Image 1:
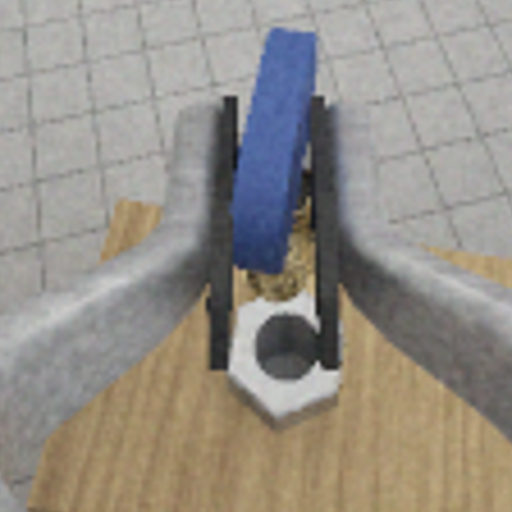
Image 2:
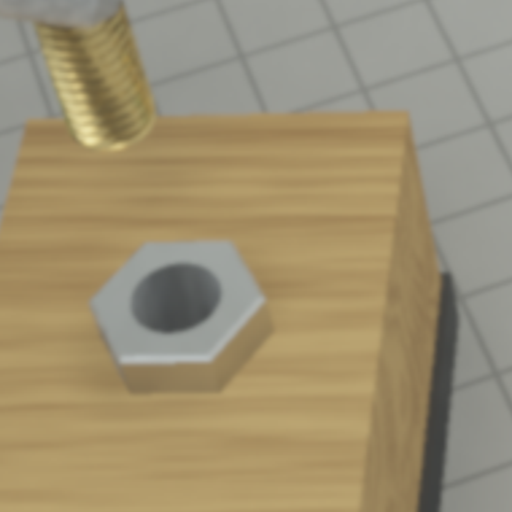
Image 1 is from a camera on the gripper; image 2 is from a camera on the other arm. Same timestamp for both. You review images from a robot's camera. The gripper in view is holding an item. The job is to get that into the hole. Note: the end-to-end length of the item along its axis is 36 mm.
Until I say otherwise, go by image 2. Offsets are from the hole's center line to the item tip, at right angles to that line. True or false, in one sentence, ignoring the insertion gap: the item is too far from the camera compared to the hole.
True, it is too far from the camera.
